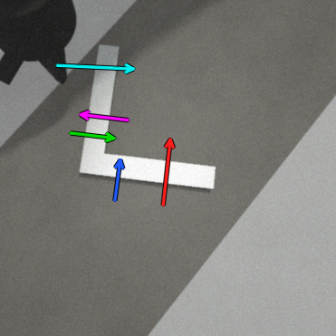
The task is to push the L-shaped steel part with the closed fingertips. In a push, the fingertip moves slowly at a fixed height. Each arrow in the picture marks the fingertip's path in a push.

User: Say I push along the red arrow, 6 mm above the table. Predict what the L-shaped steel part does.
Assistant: It slides, and turns counterclockwise by about 25° (seen from above).
